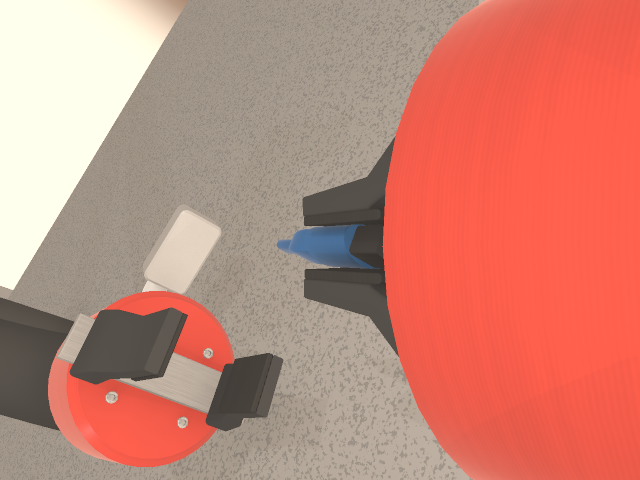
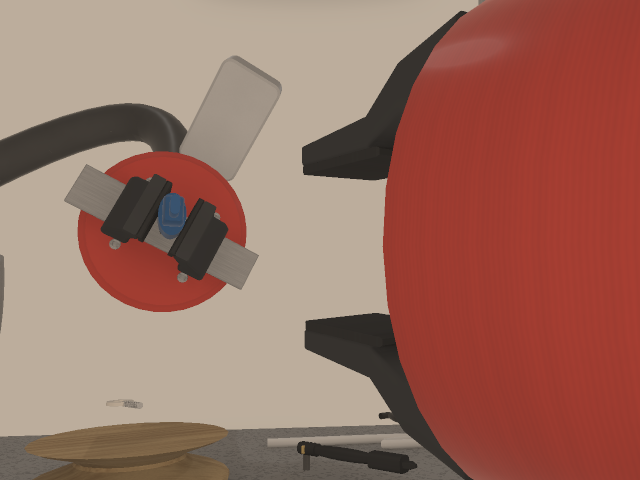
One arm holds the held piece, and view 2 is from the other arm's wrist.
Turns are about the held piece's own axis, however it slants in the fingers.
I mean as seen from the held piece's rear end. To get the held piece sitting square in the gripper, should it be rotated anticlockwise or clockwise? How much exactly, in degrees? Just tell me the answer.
25° anticlockwise
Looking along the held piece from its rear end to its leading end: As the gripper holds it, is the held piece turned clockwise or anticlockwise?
clockwise
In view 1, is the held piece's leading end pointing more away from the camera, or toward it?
away
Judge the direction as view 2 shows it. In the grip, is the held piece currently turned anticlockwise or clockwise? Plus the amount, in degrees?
25° anticlockwise
